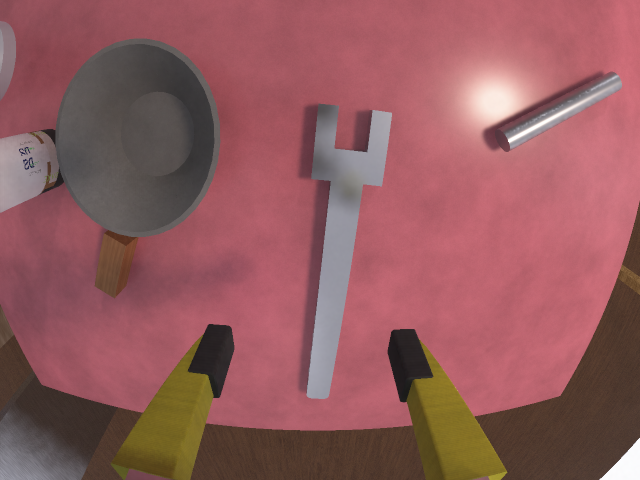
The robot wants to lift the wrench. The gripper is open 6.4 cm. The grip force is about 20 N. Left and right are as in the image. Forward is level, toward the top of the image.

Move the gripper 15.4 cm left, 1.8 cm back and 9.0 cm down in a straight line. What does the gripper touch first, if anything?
Nothing
